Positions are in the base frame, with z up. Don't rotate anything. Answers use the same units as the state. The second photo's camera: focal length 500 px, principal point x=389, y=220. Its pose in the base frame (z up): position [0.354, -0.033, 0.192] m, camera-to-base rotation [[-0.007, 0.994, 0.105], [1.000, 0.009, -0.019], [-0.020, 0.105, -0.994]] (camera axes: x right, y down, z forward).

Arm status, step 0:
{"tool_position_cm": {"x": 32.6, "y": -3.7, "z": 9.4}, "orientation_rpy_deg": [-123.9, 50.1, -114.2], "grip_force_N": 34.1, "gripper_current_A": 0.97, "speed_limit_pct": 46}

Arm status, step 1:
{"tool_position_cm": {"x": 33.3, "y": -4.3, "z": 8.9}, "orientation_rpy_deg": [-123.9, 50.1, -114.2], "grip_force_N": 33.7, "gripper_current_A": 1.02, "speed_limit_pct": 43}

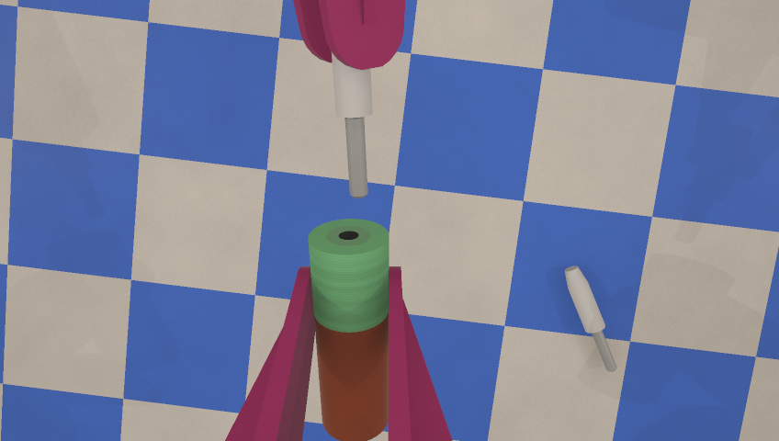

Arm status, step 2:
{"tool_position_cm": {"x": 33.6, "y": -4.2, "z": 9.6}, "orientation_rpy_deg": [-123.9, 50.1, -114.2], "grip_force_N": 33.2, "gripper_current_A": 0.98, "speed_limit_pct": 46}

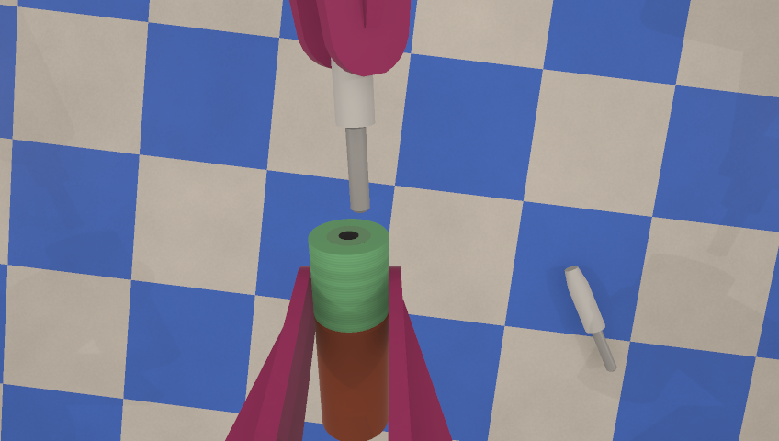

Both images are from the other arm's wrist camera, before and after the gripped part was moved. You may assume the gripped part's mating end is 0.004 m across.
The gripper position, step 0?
{"x": 32.6, "y": -3.7, "z": 9.4}
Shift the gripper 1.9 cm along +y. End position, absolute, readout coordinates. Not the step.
{"x": 33.6, "y": -2.3, "z": 9.6}
